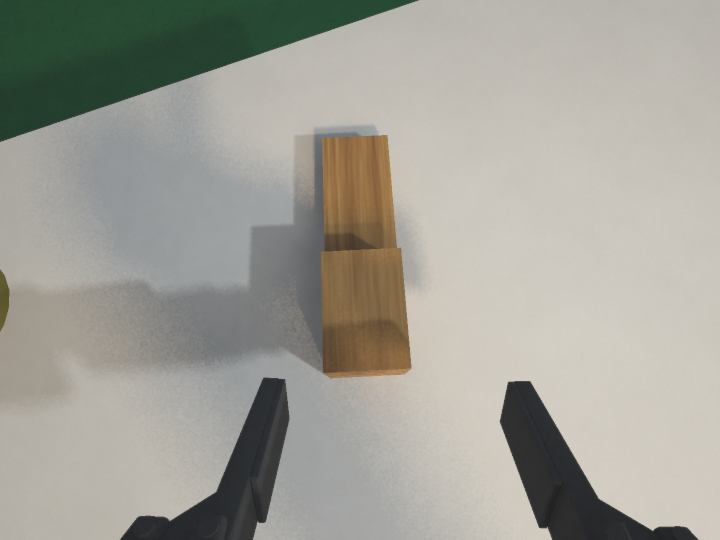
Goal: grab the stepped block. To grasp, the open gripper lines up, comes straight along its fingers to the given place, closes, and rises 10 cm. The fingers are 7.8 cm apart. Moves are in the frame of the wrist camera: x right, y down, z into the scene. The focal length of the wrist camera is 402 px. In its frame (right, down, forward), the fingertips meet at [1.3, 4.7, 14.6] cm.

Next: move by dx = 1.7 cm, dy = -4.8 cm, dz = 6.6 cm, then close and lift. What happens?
A finger hits the stepped block on the way in.
